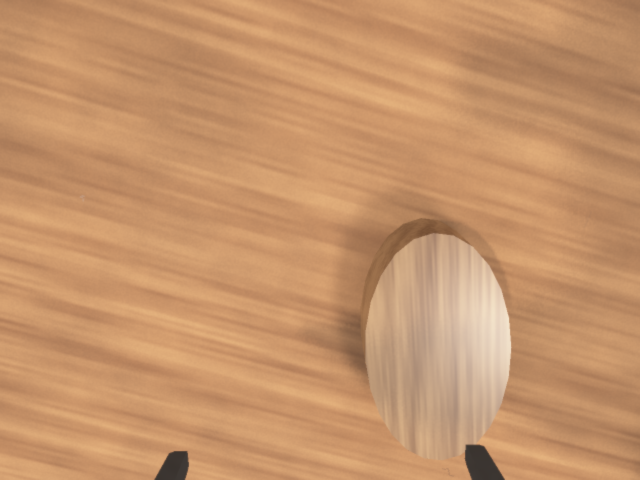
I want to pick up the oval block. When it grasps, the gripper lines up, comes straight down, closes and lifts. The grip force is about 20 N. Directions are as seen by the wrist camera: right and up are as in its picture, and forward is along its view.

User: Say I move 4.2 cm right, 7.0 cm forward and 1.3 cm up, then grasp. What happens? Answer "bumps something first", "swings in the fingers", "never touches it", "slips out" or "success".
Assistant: success
